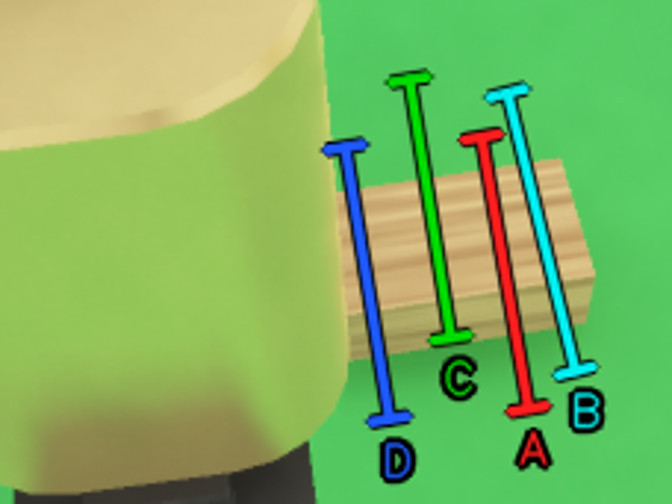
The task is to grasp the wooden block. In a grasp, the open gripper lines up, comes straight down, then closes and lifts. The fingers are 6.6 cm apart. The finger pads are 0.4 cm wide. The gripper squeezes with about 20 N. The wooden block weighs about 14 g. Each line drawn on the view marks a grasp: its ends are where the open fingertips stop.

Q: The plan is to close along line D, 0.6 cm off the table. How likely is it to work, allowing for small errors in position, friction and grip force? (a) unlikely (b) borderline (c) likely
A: c
